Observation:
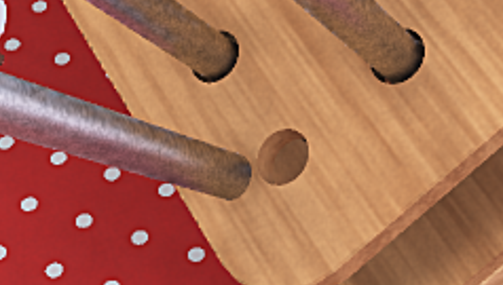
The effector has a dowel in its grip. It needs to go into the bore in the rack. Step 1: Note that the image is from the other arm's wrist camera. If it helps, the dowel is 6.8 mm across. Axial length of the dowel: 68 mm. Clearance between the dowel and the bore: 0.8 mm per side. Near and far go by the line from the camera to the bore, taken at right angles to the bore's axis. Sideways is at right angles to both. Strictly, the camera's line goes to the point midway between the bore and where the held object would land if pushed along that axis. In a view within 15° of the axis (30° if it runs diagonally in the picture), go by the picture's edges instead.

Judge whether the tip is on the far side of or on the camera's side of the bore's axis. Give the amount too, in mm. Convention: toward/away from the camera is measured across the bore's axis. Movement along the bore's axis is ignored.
Far side, 5 mm
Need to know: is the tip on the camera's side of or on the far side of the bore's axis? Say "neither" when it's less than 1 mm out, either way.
Far side
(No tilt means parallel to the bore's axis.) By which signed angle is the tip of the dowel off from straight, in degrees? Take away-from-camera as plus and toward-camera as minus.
-6°
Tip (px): (232, 177)
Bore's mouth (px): (282, 157)
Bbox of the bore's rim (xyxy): [257, 129, 308, 185]
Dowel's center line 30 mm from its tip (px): (64, 123)
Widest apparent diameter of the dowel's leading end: 48 px
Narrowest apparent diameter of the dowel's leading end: 35 px
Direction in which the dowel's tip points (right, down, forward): [0.52, 0.20, 0.83]
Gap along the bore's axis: 1 mm
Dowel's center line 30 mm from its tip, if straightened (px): (94, 103)
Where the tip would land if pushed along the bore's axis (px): (235, 178)
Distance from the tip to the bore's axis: 8 mm
